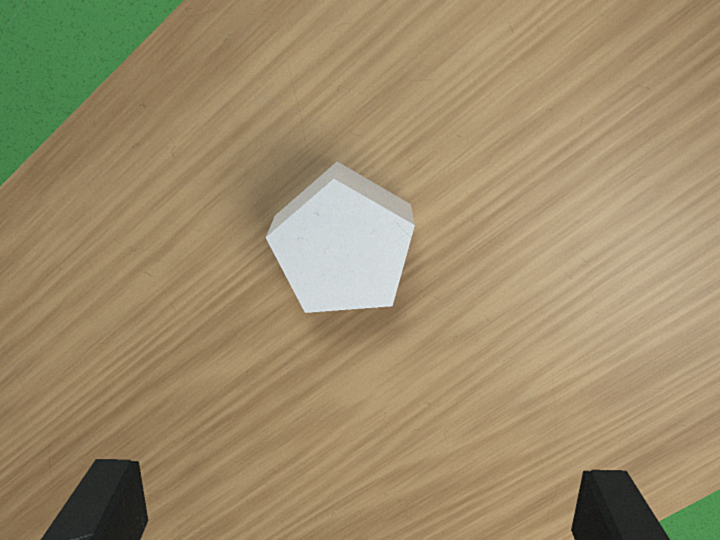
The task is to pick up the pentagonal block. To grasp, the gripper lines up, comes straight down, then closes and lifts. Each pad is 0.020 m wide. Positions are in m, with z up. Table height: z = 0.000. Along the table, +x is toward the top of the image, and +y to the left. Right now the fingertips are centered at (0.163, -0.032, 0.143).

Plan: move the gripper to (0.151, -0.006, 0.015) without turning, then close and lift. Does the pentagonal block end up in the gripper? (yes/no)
no

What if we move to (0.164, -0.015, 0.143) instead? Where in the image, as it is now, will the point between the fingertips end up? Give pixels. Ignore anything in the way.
(289, 491)
